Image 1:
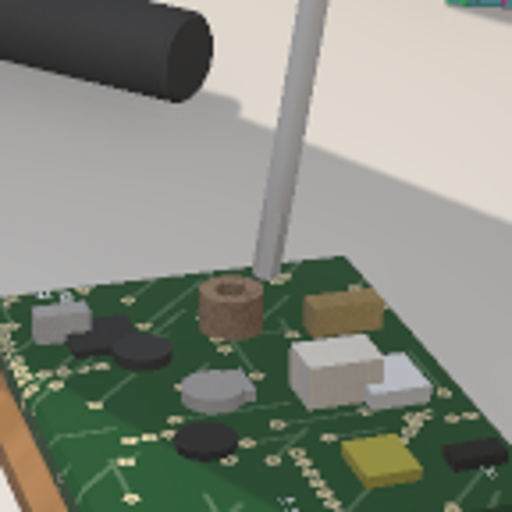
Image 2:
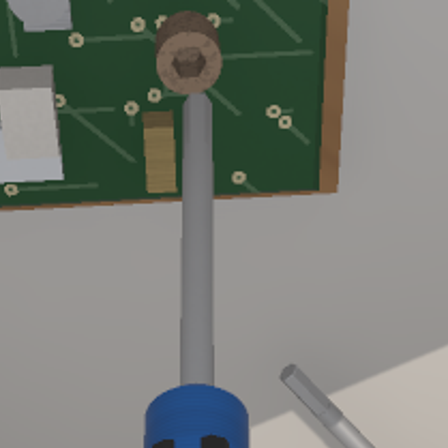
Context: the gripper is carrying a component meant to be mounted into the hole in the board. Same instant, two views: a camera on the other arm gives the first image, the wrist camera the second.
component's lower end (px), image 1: [265, 275]
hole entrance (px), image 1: [231, 288]
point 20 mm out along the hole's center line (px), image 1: [233, 146]
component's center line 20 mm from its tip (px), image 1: [289, 137]
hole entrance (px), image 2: [189, 63]
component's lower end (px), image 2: [197, 103]
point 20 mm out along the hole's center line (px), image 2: [197, 146]
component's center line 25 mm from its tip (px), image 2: [197, 233]
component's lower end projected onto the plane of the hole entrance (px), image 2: [197, 99]
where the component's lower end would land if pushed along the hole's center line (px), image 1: [265, 281]
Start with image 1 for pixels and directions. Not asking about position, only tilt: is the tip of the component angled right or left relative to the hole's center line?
left
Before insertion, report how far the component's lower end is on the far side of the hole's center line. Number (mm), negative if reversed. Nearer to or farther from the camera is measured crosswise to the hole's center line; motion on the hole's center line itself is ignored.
2.4
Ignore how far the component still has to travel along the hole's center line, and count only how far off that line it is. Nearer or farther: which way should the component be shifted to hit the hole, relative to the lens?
Nearer
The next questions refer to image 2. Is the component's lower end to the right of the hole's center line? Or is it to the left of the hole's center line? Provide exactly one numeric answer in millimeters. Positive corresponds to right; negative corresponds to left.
0.6
